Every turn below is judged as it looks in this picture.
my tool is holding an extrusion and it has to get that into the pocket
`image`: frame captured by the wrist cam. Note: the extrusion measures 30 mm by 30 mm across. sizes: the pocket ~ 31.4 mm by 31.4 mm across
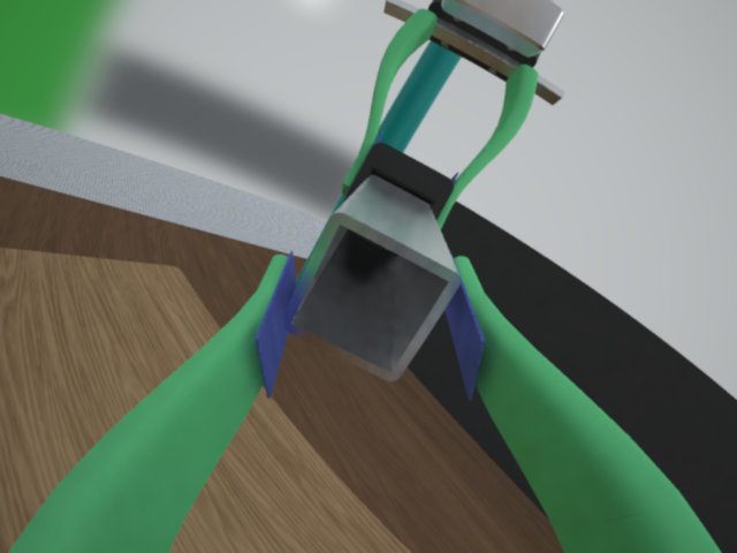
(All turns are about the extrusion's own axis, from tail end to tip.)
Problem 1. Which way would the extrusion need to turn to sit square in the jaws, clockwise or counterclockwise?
Counterclockwise
